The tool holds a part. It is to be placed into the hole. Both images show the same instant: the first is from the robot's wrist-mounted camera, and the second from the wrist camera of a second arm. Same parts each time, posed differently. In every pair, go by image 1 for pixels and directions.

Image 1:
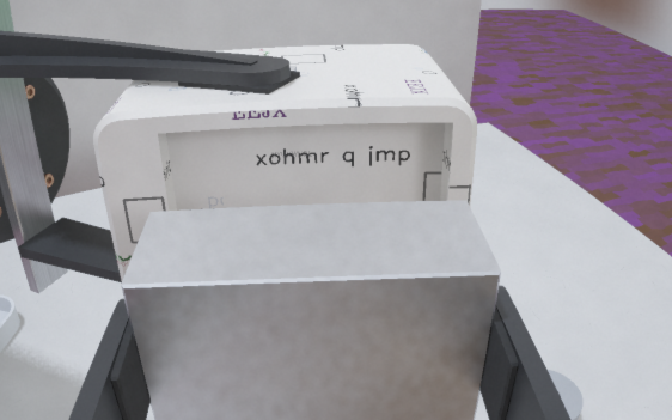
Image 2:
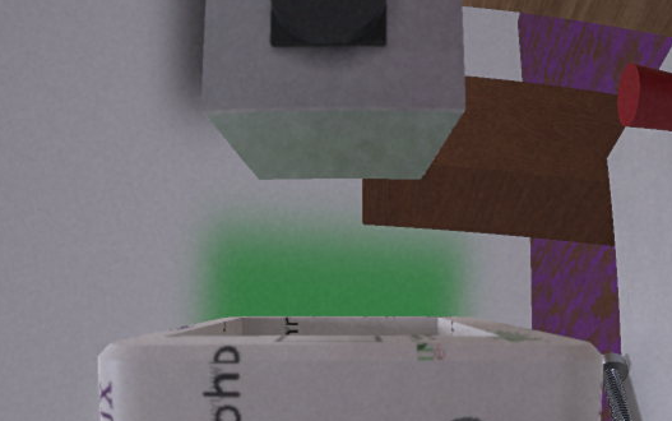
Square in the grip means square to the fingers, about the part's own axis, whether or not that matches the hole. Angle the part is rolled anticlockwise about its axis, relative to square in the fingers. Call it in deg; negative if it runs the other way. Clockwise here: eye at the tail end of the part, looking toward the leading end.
0
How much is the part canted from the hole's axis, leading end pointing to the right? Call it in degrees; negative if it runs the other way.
0

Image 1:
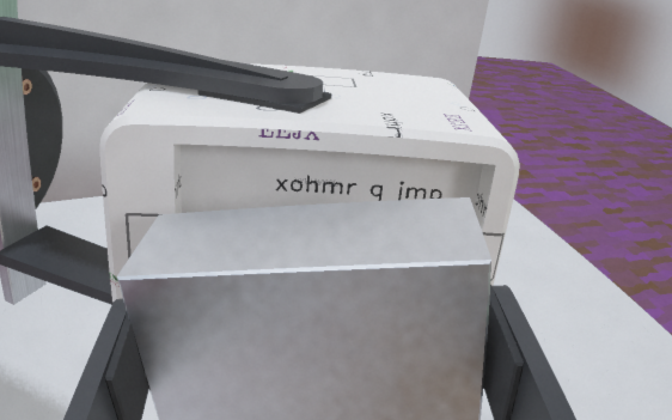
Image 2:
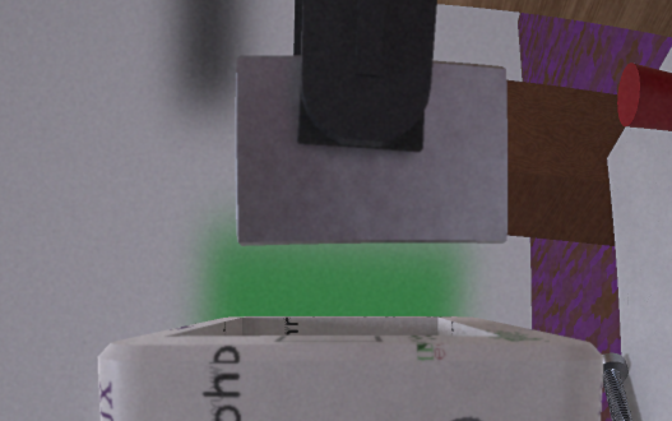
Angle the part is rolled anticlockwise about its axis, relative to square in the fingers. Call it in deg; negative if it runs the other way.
+4
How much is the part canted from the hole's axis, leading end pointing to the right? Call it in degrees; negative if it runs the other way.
+6

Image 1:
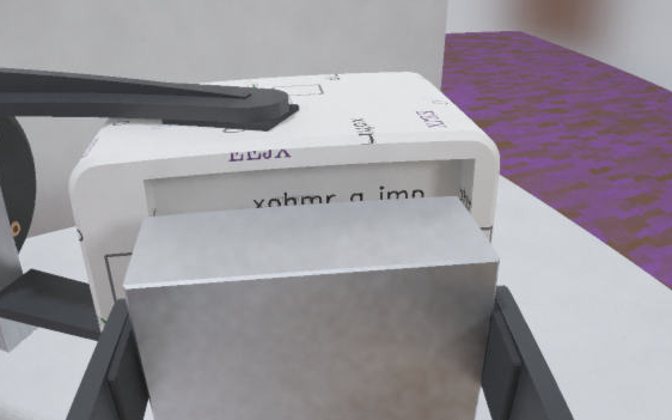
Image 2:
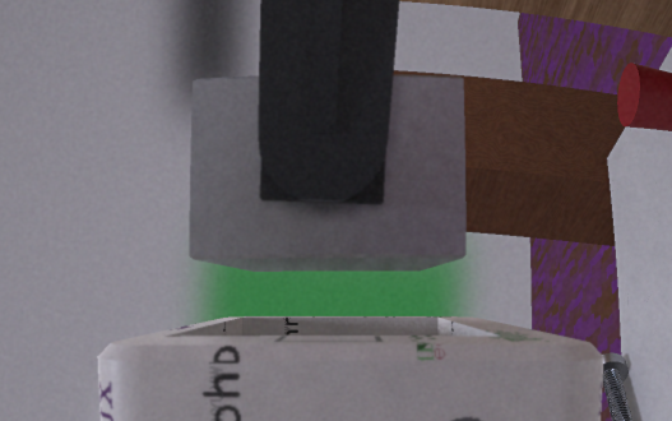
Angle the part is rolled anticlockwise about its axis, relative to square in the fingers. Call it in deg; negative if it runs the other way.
0
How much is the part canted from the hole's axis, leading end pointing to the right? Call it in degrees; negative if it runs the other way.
0

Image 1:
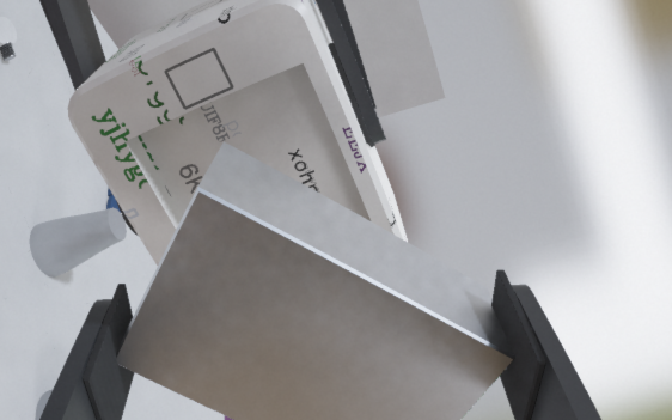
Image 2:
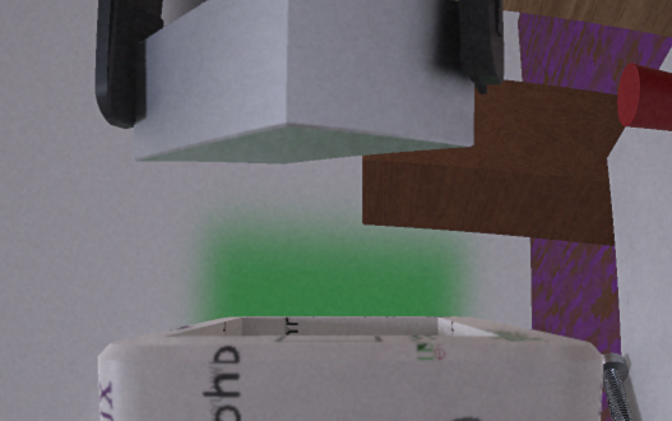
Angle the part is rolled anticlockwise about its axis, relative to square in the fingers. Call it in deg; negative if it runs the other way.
-32
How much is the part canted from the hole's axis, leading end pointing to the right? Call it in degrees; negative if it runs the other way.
+3

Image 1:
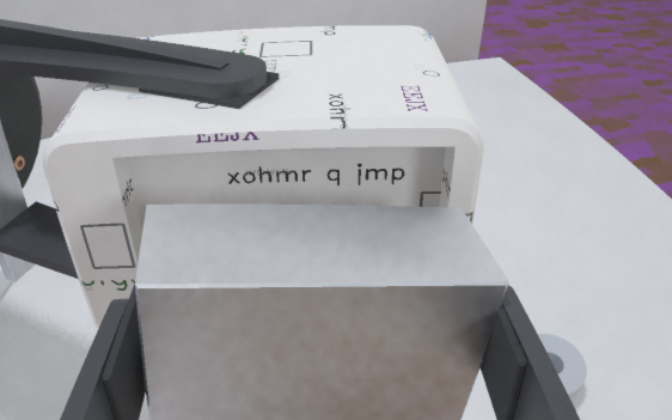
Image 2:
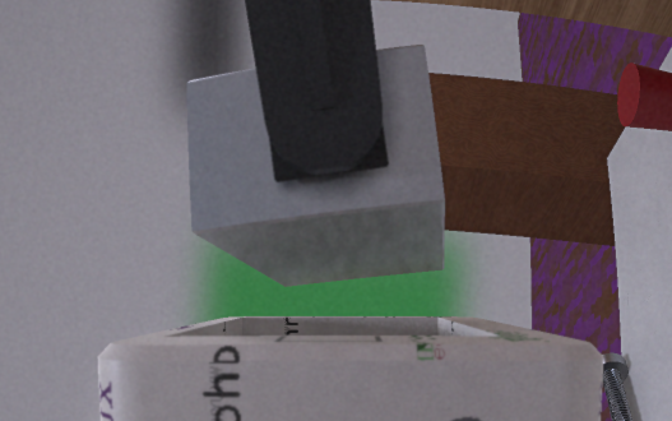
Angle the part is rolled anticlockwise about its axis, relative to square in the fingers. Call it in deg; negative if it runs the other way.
-7
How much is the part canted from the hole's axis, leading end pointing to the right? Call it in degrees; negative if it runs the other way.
-8

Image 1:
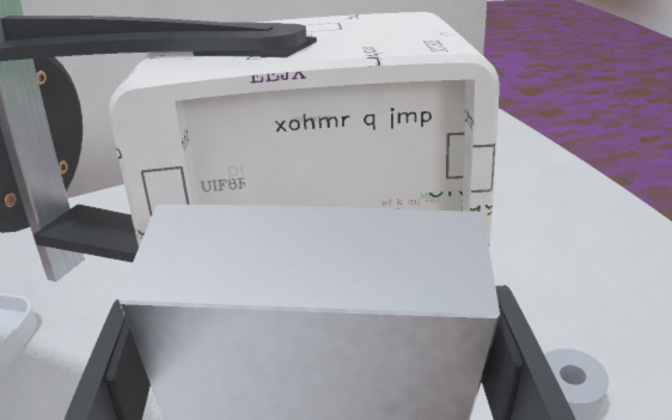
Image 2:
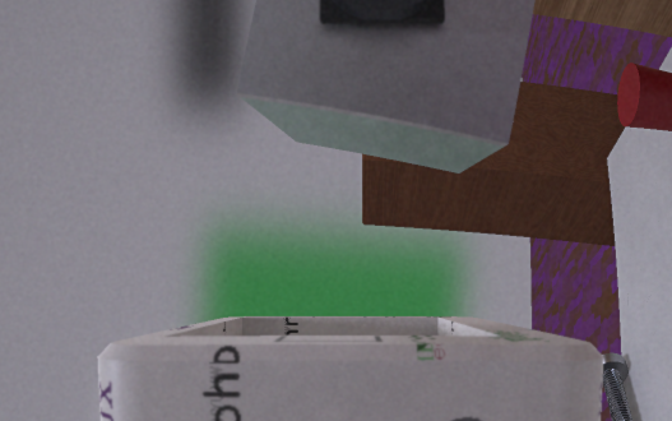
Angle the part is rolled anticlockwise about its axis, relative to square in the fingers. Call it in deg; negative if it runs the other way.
+1
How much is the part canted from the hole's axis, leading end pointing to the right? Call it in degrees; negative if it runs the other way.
+7
